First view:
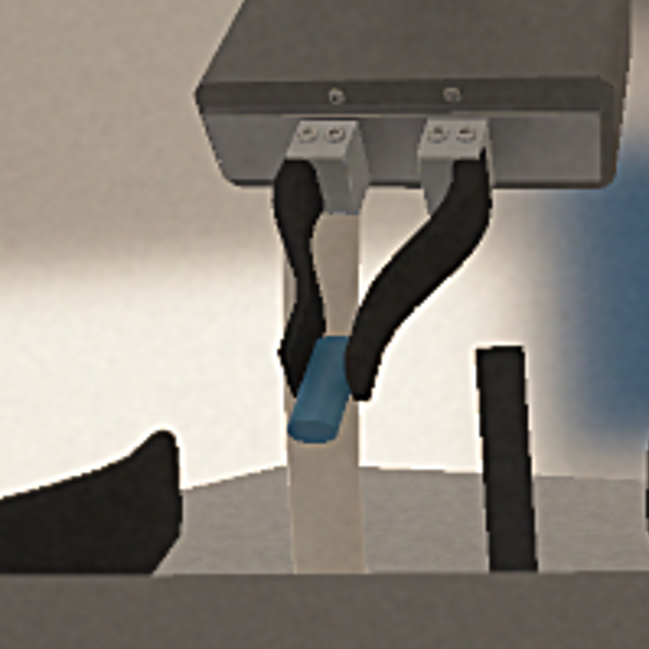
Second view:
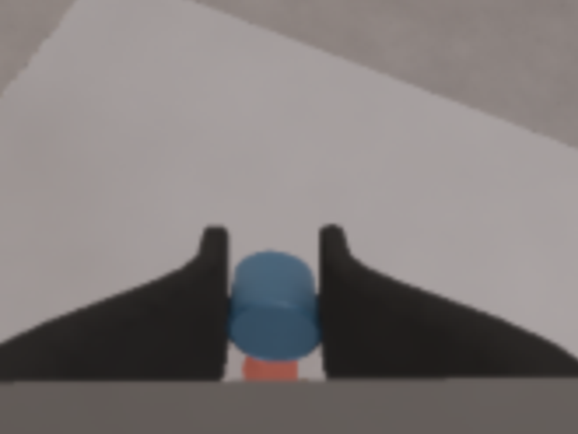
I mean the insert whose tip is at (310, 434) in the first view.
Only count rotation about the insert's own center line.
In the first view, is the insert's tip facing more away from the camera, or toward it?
toward

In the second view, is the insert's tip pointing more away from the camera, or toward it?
away

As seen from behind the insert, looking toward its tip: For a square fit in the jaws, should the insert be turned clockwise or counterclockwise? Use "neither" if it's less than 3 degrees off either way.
counterclockwise

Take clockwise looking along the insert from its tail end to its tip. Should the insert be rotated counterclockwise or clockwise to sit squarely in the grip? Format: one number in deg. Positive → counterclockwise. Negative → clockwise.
+8
